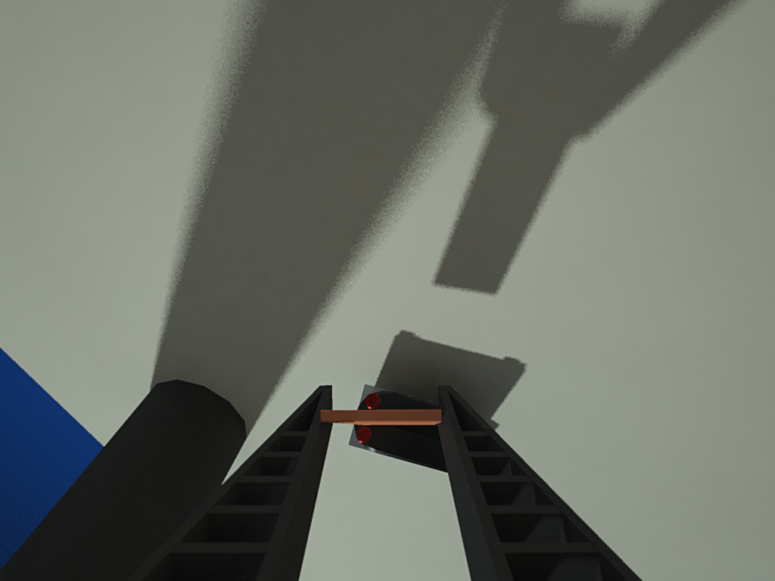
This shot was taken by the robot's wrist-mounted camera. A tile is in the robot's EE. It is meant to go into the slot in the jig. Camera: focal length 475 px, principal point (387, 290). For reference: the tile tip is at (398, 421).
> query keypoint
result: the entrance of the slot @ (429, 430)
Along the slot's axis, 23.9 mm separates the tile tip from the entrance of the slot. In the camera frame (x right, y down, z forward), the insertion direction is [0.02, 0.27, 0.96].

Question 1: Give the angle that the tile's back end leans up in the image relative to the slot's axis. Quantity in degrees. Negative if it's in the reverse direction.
+1
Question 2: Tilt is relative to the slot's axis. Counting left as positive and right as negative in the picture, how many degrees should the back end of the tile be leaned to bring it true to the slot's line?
-3°
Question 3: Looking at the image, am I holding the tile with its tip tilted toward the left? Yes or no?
No
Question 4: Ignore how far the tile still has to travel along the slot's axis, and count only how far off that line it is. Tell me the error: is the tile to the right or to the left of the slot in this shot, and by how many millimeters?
To the left, 12.0 millimeters
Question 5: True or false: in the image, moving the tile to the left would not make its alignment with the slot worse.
False
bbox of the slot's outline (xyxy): [395, 415, 463, 445]
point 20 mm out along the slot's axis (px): (432, 431)
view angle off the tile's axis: 3°
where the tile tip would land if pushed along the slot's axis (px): (398, 421)
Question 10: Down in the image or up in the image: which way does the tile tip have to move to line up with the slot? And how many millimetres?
3.4 mm down
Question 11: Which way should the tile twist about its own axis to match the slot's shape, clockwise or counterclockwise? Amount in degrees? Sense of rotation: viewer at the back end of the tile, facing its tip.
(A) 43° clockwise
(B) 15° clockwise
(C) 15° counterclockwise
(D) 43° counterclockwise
B
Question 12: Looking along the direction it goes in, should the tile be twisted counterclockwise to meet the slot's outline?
No.
